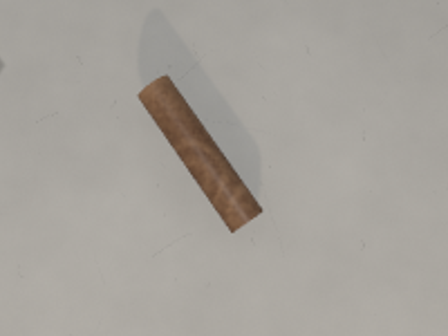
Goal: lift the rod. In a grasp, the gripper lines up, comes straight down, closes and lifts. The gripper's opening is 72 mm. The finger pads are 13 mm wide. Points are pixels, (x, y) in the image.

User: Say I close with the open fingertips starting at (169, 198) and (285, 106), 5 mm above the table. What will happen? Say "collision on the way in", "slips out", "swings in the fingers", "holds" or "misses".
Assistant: holds
